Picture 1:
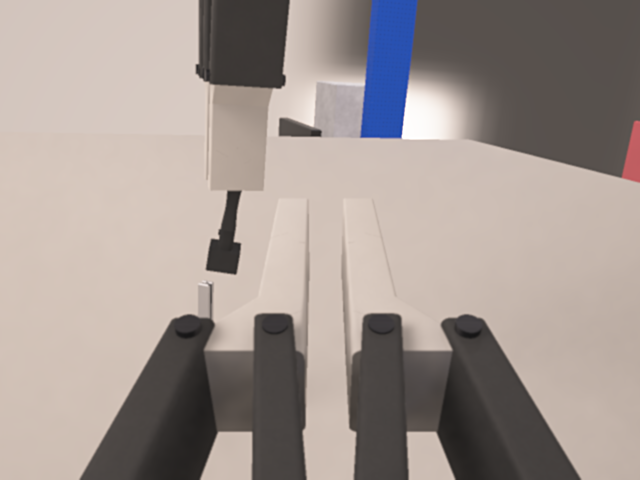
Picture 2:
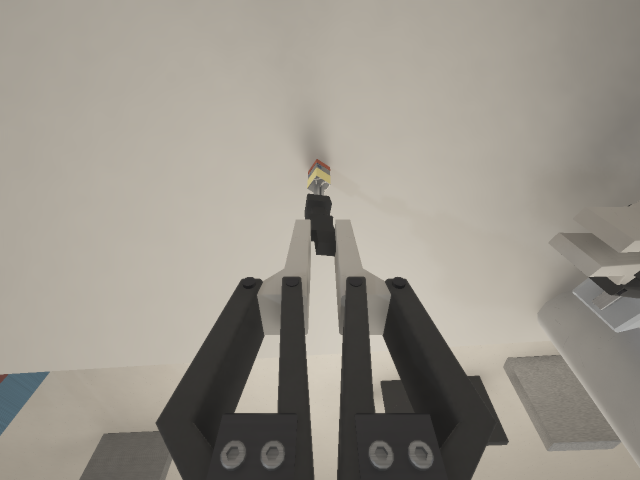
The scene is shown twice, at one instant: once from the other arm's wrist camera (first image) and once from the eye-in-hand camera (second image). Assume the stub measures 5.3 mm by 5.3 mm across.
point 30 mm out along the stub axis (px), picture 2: (317, 236)
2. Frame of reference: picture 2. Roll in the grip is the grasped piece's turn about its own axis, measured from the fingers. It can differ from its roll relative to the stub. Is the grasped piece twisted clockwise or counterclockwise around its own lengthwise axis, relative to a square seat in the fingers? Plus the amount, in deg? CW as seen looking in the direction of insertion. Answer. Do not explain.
clockwise, 9°
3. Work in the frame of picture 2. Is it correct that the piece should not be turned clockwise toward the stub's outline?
No
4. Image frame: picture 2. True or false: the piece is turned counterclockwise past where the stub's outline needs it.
True
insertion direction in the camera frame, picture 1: [-0.07, 0.95, 0.29]
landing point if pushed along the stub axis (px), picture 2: (317, 199)
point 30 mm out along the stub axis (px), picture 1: (206, 219)
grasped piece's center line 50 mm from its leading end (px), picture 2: (326, 247)
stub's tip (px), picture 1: (206, 282)
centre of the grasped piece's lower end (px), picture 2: (316, 205)
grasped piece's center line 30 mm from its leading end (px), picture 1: (231, 205)
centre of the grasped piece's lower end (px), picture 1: (222, 266)
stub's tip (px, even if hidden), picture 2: (318, 209)
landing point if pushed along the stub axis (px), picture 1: (221, 281)
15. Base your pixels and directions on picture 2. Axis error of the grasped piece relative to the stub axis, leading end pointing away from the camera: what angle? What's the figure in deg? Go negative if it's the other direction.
7
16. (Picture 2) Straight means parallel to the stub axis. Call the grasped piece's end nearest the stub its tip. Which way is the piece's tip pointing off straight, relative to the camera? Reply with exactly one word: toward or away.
away
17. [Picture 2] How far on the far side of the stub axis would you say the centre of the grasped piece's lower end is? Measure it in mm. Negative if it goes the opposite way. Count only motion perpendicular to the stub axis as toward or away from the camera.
-7.2
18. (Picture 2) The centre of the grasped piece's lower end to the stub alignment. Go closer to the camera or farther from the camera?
farther
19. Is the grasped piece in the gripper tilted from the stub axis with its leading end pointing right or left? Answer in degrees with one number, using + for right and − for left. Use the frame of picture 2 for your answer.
-6
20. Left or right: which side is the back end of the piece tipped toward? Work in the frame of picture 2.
Right
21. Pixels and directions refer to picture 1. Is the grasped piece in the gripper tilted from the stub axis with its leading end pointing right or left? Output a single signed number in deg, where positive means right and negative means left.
-7
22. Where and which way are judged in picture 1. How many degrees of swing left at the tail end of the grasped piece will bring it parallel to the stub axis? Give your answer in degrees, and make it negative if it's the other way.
7
